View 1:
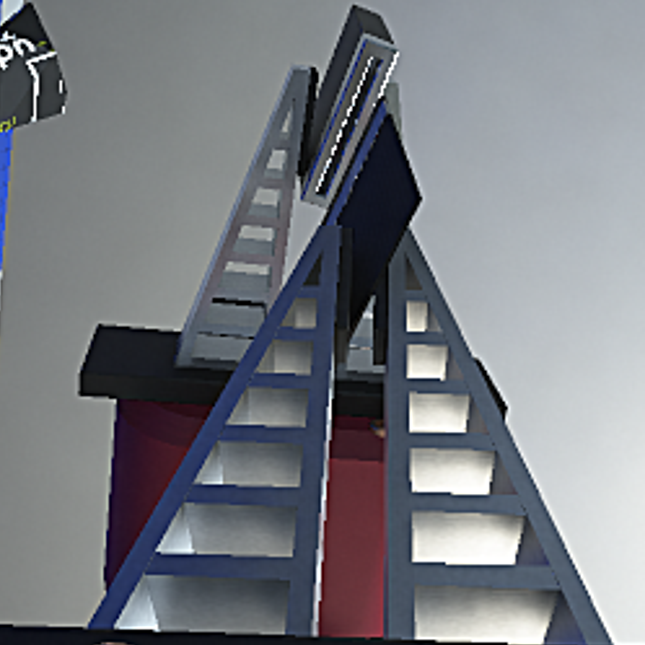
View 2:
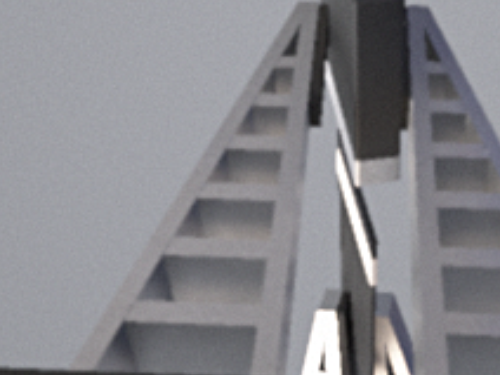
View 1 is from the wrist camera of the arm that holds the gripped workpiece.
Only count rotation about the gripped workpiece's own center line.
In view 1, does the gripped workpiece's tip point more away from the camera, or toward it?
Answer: away
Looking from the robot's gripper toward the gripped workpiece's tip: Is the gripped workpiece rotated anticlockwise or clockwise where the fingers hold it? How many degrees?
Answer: clockwise, 22 degrees
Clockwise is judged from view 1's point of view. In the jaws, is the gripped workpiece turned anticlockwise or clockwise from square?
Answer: clockwise
